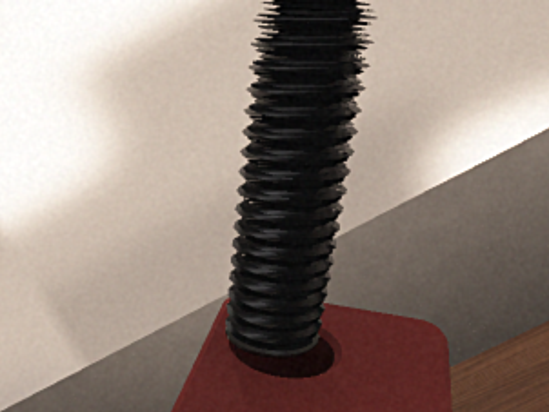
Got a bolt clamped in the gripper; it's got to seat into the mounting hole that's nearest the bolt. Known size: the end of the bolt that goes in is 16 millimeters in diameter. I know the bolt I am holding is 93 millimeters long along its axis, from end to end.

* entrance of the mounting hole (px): (285,345)
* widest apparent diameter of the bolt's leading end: 87 px
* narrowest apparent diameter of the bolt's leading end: 39 px
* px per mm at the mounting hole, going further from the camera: 3.2
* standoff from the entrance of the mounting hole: 0.8 mm
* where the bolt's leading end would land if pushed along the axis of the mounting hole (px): (270,341)
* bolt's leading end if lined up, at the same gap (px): (286,341)

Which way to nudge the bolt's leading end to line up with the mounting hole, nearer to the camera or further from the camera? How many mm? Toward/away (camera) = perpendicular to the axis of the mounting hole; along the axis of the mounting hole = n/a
nearer, 0.7 mm

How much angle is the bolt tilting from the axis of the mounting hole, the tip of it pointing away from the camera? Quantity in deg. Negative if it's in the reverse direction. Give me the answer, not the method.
-5

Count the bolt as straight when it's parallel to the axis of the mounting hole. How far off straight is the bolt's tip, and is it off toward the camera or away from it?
5°, toward the camera
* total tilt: 5°
